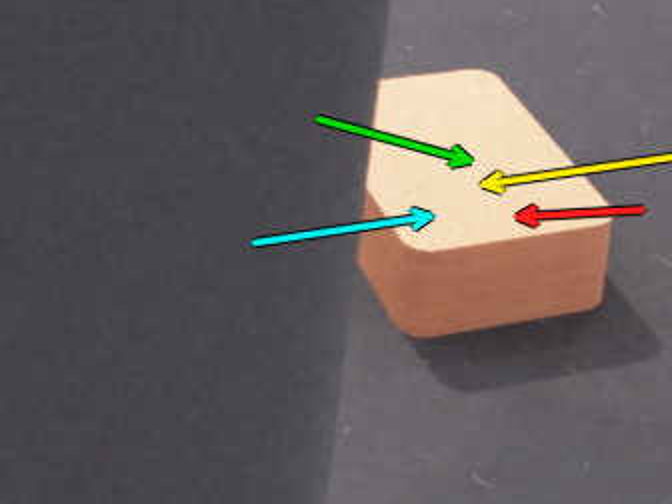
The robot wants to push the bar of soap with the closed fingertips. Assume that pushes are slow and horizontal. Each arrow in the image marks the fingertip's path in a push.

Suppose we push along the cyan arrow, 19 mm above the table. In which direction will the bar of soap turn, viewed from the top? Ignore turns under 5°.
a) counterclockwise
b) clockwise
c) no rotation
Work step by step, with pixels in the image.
The push goes from (254, 242) to (429, 216).
In the image, it goes mostly right.
The center of mass is at (450, 193). Projected to the push's height, it's at (452, 170).
The push's line passes below the center of mass.
Pushing right, below the center of mass, turns it counterclockwise.
Answer: a
